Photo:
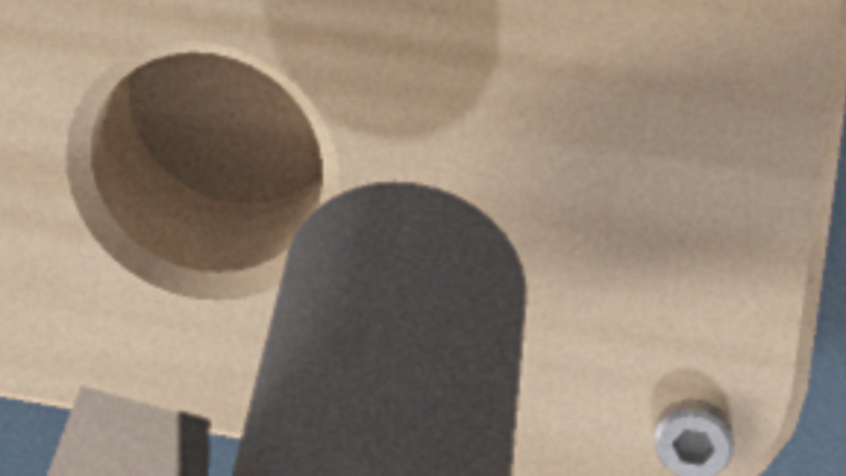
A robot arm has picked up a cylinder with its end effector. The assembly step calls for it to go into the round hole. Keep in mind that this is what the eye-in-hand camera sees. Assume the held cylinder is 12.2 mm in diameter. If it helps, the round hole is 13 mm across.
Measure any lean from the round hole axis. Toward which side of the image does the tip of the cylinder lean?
Left
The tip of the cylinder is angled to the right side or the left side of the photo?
It is angled to the left side.
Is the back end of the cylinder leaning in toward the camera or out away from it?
away
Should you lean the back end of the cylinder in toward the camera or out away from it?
toward
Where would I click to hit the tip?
(404, 286)
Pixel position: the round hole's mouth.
(201, 172)
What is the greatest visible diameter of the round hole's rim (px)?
242 px
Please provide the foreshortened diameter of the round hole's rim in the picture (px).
213 px
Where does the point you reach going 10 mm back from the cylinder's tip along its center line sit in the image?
(383, 416)
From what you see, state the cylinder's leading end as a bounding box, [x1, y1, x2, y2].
[284, 181, 527, 388]
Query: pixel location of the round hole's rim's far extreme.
(164, 271)
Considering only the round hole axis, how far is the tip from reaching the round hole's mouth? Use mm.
7.0 mm
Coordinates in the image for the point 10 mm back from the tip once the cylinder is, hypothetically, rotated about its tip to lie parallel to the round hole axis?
(373, 395)
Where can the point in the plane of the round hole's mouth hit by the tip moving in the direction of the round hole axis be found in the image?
(423, 220)
